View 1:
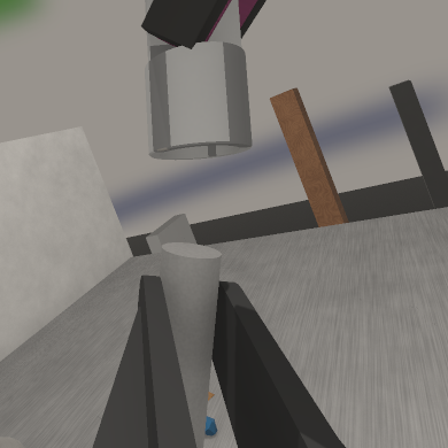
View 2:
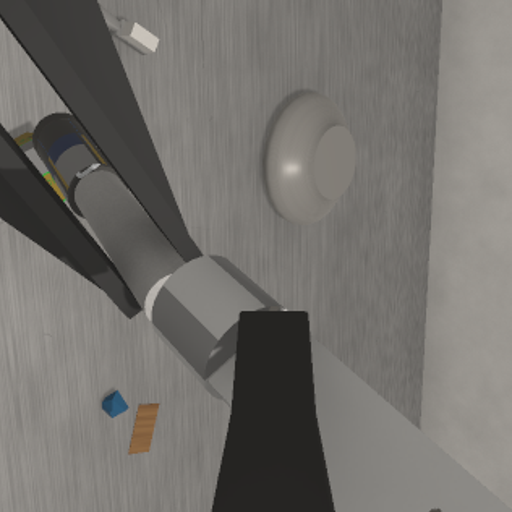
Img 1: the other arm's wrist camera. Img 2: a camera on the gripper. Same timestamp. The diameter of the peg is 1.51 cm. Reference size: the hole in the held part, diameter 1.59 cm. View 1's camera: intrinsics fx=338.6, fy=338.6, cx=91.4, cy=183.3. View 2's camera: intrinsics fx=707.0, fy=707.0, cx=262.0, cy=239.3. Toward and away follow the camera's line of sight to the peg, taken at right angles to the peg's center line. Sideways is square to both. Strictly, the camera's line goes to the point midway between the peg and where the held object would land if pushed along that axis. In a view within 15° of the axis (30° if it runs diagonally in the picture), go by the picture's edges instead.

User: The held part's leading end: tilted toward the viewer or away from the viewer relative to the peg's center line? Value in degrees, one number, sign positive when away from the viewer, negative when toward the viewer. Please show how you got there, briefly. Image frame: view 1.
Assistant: If it were straight, the held part would be seen about 92° from end-on
It's seen about 99° from end-on
Its back end leans 99 - 92 = 7° away from the viewer, so its leading end points toward the viewer
Answer: -7
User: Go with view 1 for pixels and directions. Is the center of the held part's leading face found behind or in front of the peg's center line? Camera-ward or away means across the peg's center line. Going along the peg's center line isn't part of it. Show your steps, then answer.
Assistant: View 1: leading end at (198, 152), peg at (190, 249)
View 2: leading end at (195, 299), peg at (175, 300)
Let g be the gap along the axis, d the offset away from view 1's camera, and s the offset to the right in view 1
s ≈ -0.2 mm
In view 1 it looks 19.9 mm out along the axis: 0.97 g + 0.24 d = 19.9
In view 2 it looks 2.2 mm out along the axis: 0.63 g + 0.76 d - 0.14 s = 2.2
Solving: g = 24.9 mm, d = -17.8 mm
Answer: In front
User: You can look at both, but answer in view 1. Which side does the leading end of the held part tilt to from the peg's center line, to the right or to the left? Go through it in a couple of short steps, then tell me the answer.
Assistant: Leading end at (198, 152)
10 mm back along its center line: (195, 105)
If it were straight, that would be at (202, 103)
The difference has a component of 7.1 px to the left
At about 5.06 px/mm, that's 7.1 / 5.06 = 1.4 mm
Its back end leans asin(1.4 / 10) = 8° that way, so its leading end points to the right
Answer: Right
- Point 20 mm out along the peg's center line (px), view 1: (197, 173)
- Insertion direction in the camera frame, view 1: [-0.06, 1.00, 0.08]
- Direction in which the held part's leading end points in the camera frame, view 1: [0.04, 1.00, -0.08]
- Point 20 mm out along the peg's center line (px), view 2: (208, 348)
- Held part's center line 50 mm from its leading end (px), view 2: (375, 474)
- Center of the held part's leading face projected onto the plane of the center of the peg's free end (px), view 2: (152, 242)
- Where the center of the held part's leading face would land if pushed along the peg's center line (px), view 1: (188, 270)
